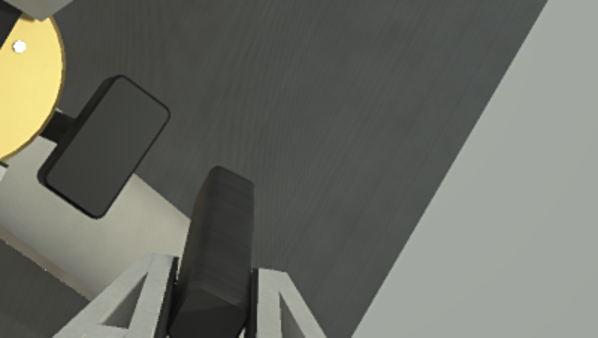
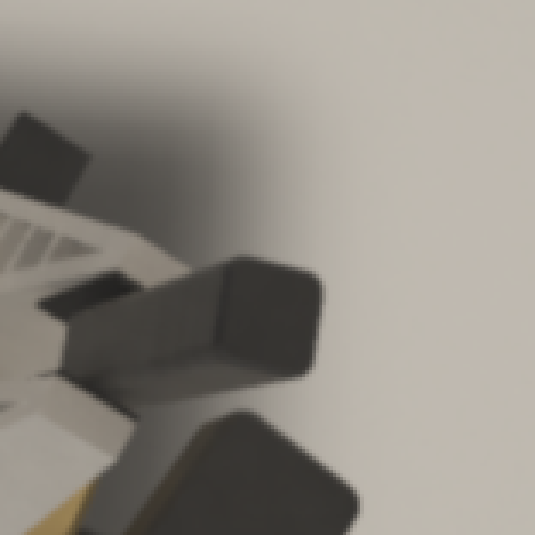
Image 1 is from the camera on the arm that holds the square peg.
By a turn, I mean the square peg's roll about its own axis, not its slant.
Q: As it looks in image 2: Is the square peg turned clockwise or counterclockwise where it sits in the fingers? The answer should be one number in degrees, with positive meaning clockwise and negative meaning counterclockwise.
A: -19
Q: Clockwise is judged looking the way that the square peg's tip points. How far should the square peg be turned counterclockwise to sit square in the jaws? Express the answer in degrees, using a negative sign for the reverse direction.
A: 19
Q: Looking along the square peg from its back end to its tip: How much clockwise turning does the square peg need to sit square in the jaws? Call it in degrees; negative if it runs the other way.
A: -19
